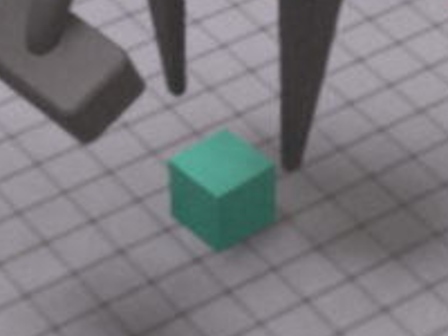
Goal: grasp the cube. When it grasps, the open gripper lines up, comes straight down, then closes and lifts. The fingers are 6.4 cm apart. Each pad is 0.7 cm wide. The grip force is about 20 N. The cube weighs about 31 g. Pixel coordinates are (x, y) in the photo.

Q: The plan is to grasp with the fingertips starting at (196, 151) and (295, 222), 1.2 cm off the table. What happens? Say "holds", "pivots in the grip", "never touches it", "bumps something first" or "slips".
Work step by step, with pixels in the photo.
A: Way in: clear.
The fingers overlap it by 2.1 cm from their tips.
Width at the pads: 3.2 cm
Once gripped, the pads press on it head-on.
Weight: about 31 g
Center of mass: (222, 190), 1.4 cm horizontally from the middle of where it's gripped
The pads can hold that.
Answer: holds
